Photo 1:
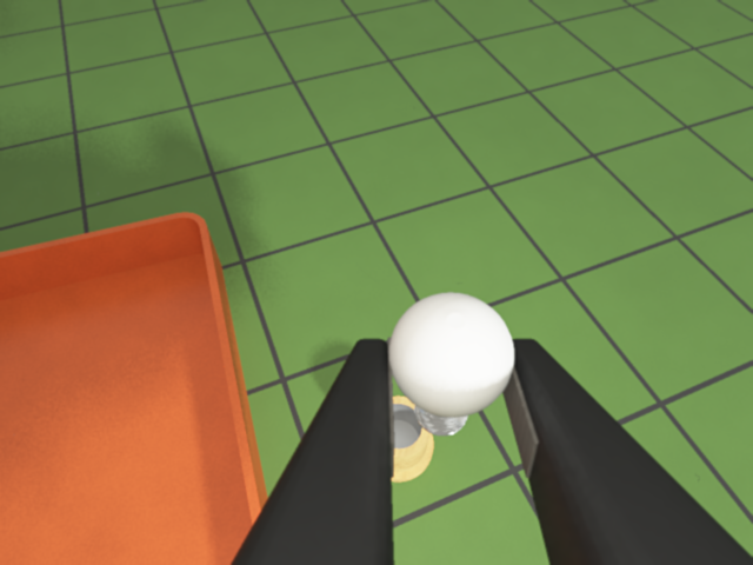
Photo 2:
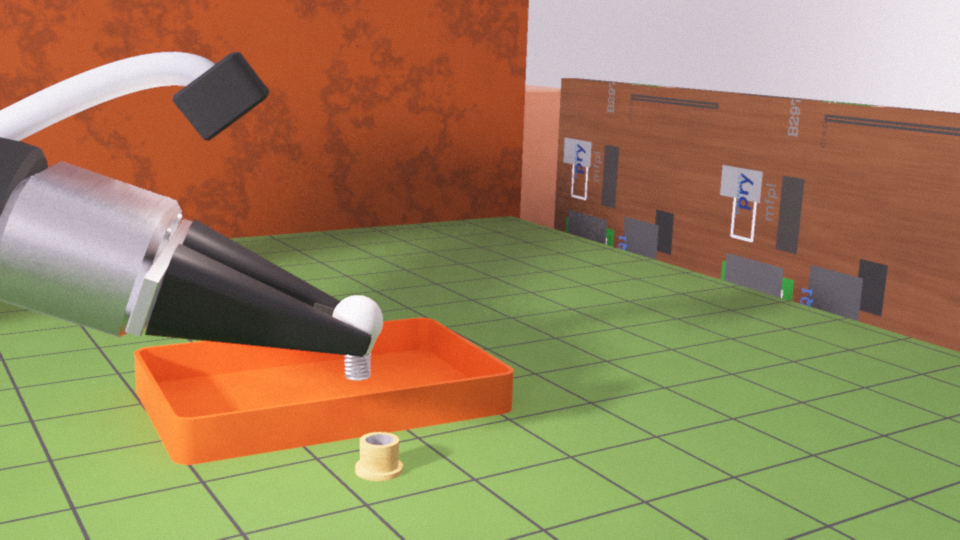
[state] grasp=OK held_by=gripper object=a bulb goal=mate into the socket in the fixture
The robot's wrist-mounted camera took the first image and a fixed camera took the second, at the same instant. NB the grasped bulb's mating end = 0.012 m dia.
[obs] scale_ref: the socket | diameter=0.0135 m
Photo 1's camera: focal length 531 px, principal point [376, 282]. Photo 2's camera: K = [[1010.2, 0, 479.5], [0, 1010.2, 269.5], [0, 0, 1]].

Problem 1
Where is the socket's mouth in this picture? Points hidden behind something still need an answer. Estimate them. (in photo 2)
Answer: [379, 439]
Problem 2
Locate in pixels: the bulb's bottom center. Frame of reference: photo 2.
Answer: [357, 376]
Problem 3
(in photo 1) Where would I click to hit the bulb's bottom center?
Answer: [440, 411]
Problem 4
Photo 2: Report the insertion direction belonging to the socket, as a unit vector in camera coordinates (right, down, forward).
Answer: [-0.03, 0.97, 0.23]
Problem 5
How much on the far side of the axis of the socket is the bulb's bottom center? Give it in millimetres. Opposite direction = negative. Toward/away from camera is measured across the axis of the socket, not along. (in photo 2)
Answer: -8.6
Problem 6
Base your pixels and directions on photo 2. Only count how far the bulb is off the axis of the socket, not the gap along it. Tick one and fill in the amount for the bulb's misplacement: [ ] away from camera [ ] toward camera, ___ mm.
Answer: Toward camera, 8.6 mm
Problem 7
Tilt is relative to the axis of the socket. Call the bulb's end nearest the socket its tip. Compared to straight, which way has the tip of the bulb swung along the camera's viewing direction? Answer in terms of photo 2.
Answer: Toward the camera
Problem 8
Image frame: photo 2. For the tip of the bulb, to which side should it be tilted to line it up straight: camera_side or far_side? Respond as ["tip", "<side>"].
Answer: ["tip", "far_side"]
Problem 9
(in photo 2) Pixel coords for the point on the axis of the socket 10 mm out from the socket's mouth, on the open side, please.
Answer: [379, 419]
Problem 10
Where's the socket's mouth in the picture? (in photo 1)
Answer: [398, 425]
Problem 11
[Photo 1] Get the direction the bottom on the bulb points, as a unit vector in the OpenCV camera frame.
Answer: [0.03, 0.60, 0.80]
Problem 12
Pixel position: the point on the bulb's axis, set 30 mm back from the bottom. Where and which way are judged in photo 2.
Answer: [357, 312]
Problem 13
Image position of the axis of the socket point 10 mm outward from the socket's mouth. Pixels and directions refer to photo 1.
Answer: [399, 411]
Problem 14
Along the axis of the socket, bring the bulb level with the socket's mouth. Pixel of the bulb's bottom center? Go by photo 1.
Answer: [428, 462]
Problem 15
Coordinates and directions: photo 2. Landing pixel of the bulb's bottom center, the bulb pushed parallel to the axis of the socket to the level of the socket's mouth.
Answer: [357, 447]
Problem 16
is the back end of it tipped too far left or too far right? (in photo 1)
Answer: left
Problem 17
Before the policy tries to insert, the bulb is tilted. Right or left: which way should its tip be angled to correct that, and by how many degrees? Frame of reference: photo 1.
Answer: Left, 2 degrees
